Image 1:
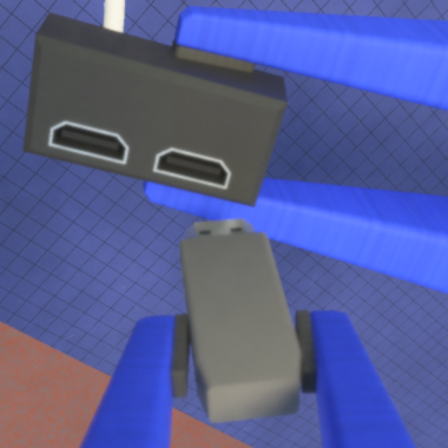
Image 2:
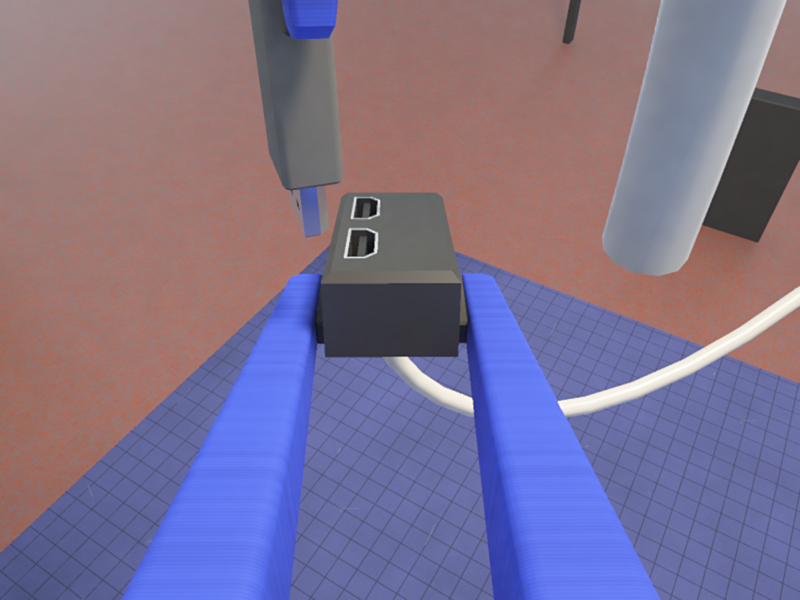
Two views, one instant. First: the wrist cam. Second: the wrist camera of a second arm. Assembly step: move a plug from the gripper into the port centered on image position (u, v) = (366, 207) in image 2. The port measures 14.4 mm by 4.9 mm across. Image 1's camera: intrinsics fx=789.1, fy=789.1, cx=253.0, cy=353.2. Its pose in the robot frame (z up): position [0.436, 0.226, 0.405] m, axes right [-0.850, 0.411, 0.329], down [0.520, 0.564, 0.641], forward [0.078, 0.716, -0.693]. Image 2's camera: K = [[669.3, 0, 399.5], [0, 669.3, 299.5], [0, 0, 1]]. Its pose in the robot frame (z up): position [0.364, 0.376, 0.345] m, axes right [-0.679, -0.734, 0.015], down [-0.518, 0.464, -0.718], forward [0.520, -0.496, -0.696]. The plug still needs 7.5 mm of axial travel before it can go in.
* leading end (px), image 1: x=218, y=229
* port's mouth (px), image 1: x=89, y=141
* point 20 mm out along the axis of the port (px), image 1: x=74, y=187
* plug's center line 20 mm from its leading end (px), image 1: x=230, y=287
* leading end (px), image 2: x=310, y=218
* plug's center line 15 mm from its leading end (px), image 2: x=301, y=133
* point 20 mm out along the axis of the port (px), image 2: x=364, y=112
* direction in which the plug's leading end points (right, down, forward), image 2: [0.02, 0.84, 0.55]
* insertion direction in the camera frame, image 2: [0.00, 0.90, 0.44]
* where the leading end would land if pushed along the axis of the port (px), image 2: x=312, y=258
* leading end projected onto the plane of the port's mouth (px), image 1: x=219, y=211
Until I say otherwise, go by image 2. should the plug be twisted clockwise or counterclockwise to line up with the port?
clockwise
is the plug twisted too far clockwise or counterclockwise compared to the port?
counterclockwise
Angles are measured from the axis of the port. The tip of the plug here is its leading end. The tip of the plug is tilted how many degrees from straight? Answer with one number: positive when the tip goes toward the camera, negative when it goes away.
-7°
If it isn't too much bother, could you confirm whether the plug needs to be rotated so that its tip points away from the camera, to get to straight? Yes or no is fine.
No
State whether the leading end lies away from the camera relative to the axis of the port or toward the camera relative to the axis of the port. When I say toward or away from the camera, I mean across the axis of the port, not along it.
toward
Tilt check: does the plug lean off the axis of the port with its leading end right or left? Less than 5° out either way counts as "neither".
neither
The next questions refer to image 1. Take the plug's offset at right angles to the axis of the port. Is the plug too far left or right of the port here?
right
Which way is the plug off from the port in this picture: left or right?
right
